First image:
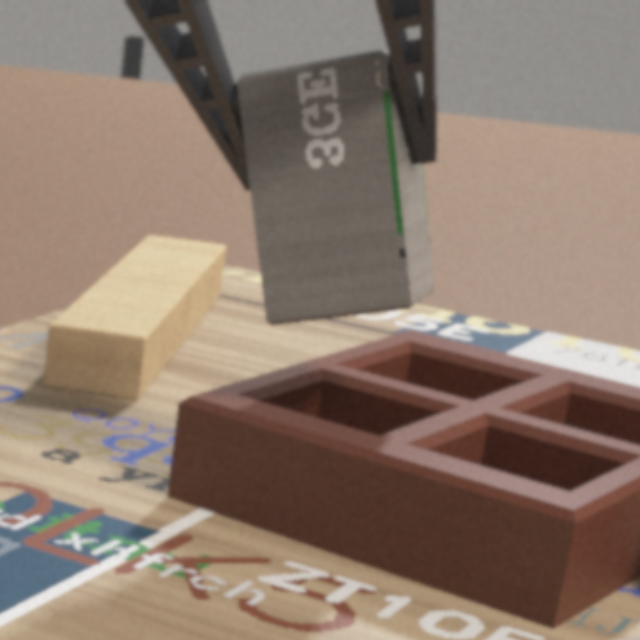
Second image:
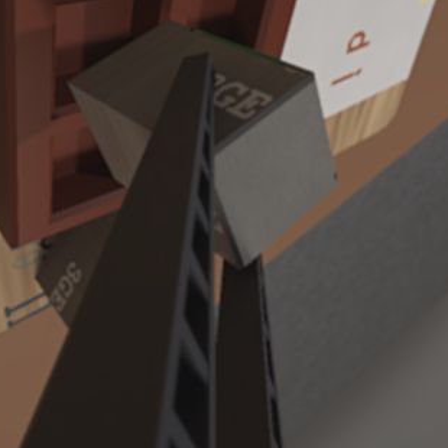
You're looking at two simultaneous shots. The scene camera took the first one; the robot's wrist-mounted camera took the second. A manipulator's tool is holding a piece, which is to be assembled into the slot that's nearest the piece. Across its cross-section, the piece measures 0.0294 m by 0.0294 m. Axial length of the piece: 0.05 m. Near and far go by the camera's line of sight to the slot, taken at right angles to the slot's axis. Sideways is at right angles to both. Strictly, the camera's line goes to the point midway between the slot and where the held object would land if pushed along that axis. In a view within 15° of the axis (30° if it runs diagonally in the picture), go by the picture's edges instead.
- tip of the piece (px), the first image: (352, 309)
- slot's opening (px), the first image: (348, 400)
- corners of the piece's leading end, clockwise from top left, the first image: (272, 325), (301, 309), (430, 293), (408, 309)
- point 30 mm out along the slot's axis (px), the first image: (370, 262)
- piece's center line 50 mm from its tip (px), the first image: (325, 64)
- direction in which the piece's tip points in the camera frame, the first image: [0.16, 0.97, 0.20]
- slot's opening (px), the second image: (112, 52)
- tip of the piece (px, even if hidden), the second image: (139, 98)
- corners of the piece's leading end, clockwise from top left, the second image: (70, 81), (165, 23), (197, 113), (114, 172)
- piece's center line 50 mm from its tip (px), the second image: (278, 174)
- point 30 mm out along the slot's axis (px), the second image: (176, 114)
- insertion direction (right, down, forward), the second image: [-0.63, -0.57, 0.53]
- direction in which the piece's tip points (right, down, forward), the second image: [-0.65, -0.33, 0.69]
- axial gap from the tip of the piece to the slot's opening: 20.7 mm
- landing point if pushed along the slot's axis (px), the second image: (96, 56)
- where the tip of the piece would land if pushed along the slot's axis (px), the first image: (337, 404)
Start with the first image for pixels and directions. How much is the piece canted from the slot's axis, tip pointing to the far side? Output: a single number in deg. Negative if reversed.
-7.4
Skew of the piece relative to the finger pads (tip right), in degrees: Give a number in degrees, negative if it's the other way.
0.0
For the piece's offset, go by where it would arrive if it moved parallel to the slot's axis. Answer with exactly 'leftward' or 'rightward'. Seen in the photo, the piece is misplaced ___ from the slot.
leftward
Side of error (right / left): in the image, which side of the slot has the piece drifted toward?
Left
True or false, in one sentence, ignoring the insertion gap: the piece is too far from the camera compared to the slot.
False, it is not too far from the camera.
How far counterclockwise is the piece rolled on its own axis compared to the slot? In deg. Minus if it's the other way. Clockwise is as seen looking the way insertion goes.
19.1
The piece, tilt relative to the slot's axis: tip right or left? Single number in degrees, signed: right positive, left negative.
15.0
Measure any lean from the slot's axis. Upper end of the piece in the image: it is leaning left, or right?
left
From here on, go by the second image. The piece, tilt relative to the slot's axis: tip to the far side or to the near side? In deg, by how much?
far side, 13.3°
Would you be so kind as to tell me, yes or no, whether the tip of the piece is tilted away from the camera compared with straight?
Yes
